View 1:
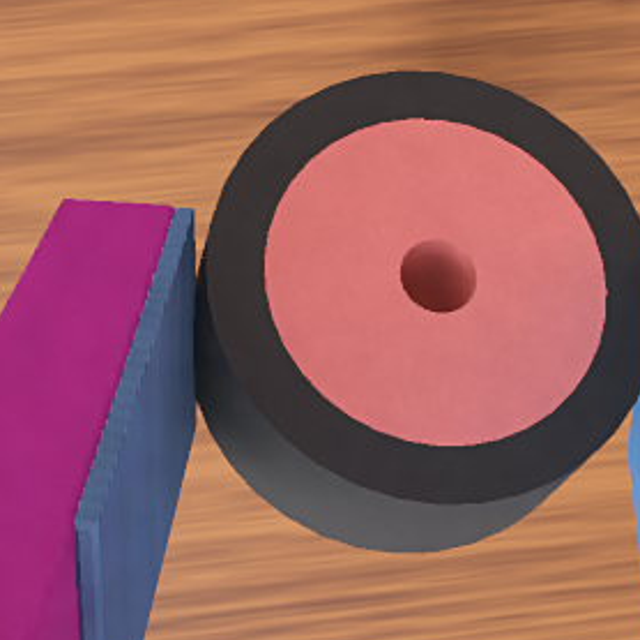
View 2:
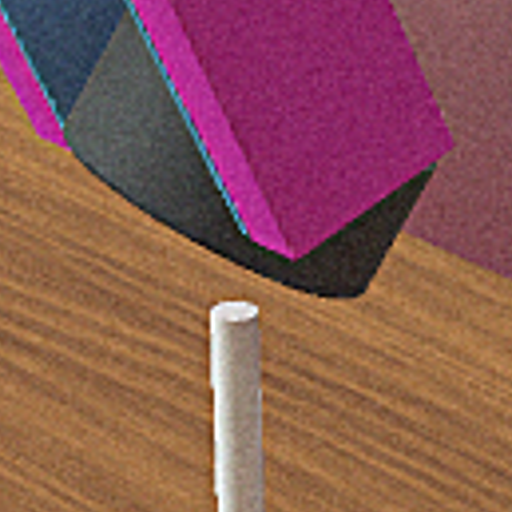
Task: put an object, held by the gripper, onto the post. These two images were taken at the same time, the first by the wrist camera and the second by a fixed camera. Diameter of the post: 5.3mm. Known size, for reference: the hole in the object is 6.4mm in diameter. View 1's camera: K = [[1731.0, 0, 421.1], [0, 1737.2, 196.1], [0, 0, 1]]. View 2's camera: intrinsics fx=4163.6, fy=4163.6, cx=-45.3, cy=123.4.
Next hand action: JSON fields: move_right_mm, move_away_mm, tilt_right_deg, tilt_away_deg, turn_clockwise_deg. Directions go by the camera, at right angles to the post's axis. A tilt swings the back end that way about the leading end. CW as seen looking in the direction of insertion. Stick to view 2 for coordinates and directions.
{"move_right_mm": 2.2, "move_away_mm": -2.2, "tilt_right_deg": -31, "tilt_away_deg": -9, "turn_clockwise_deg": 0}
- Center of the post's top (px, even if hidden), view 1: (421, 316)
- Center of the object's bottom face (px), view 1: (396, 346)
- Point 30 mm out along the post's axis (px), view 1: (452, 384)
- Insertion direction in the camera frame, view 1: [-0.08, -0.11, 0.99]
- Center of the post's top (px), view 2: (234, 311)
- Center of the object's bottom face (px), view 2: (210, 214)
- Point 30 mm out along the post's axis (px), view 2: (225, 54)
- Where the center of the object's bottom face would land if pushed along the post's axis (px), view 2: (213, 303)
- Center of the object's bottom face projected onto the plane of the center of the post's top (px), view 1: (389, 324)
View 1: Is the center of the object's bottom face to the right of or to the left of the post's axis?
Left
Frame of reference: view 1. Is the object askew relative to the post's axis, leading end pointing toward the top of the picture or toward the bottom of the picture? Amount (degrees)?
Down, 30°
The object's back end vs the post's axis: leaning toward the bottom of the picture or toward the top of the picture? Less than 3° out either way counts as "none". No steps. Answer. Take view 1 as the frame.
Up
